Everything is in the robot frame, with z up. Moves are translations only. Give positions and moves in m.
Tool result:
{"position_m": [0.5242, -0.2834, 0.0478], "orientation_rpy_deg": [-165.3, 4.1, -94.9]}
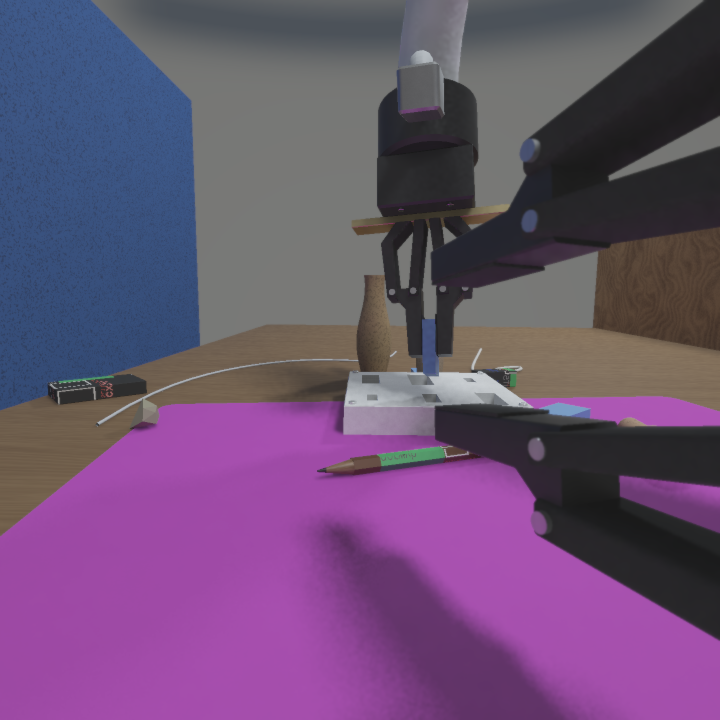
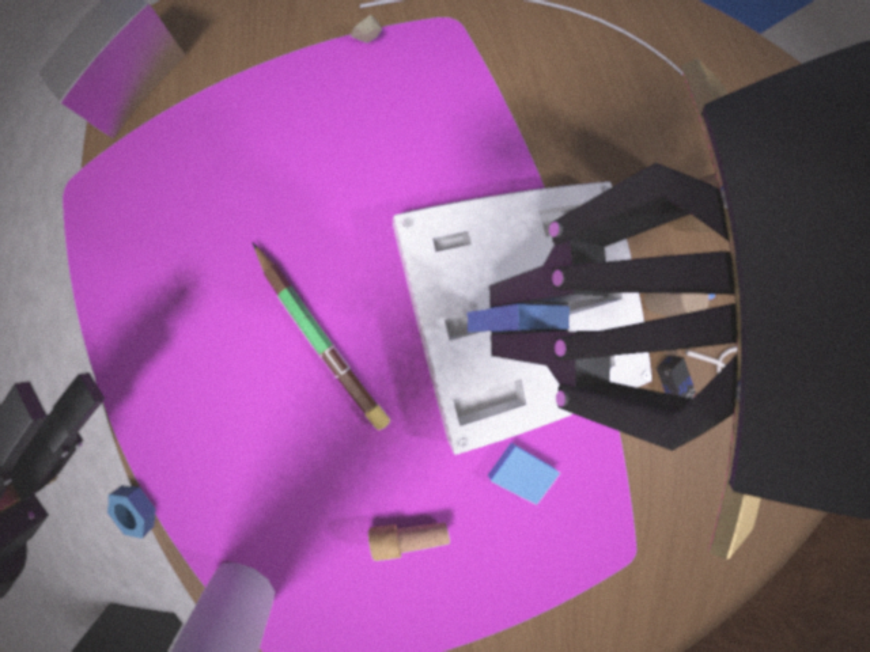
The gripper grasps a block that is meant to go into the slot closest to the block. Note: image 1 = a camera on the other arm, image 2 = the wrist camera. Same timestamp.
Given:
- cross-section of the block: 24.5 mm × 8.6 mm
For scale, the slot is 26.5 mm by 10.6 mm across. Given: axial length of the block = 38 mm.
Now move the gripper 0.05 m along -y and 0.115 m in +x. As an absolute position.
[0.6392, -0.3334, 0.0478]
